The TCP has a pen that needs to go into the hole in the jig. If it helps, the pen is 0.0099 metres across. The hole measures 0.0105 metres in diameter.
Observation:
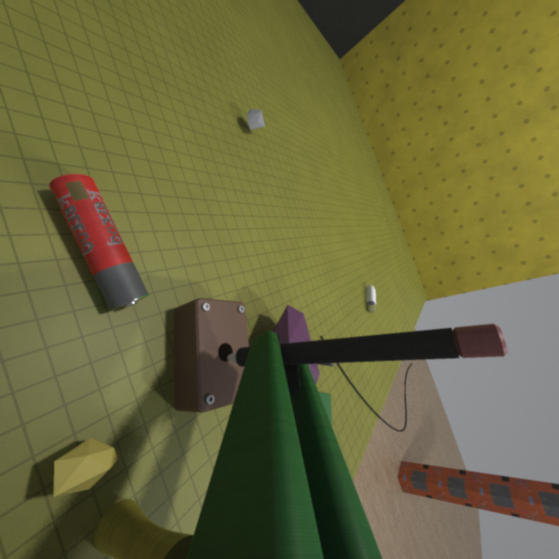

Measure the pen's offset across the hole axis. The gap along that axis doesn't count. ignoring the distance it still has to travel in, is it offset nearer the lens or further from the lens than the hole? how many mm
nearer the lens, 1.8 mm
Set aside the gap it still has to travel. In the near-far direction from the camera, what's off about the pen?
It's too near the camera.
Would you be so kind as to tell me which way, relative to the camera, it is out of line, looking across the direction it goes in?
Toward the camera
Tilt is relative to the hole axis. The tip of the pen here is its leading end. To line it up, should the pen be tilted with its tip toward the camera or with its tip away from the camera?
Tilt it 5° with its tip away from the camera.
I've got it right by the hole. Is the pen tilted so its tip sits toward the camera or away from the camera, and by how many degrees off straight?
Tip toward the camera, 5°
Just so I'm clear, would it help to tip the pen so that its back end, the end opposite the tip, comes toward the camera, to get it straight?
Yes
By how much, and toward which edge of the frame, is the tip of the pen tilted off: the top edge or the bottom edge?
3° toward the top edge
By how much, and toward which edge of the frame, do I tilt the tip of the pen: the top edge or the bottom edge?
3° toward the bottom edge
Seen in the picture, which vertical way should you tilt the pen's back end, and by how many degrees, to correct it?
Up, 3°
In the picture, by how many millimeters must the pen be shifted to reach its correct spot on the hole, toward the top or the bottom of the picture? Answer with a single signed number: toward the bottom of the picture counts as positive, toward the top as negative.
-3.2 mm
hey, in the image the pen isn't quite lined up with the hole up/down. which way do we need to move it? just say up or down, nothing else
up
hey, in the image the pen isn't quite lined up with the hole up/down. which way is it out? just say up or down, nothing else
down
